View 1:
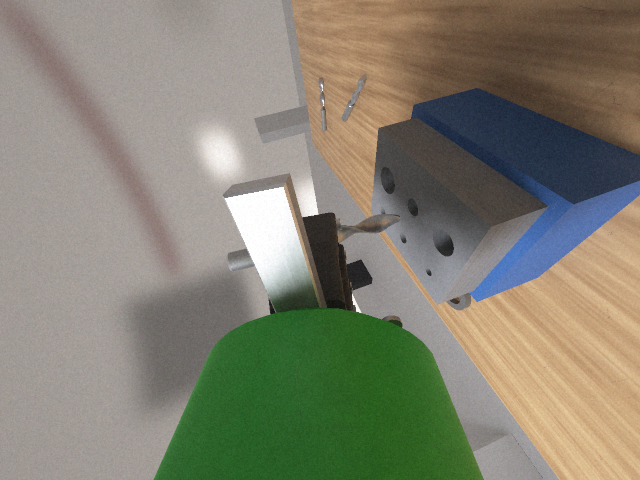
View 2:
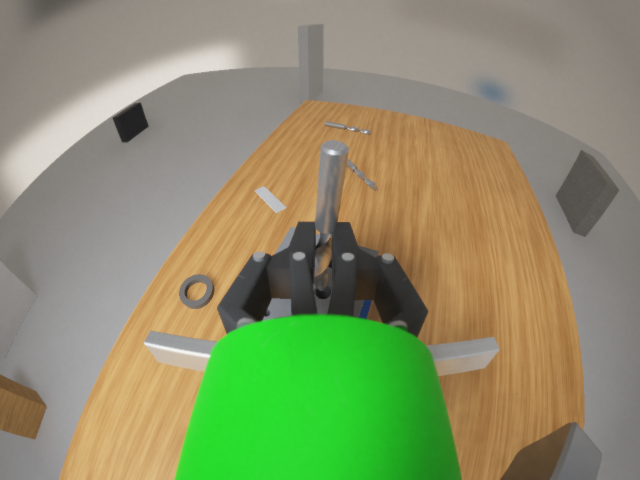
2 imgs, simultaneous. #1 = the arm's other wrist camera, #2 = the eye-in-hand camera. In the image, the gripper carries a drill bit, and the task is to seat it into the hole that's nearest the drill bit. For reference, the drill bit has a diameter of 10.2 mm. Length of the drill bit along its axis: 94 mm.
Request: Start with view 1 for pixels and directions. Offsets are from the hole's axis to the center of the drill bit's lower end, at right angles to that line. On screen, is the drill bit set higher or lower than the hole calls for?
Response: lower
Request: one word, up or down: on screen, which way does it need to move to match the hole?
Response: up
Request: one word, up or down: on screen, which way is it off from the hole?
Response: down
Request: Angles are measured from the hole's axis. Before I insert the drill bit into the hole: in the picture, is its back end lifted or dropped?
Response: Lifted
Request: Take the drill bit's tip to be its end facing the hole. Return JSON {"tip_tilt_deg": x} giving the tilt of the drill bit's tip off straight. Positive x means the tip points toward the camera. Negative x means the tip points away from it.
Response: {"tip_tilt_deg": -2}
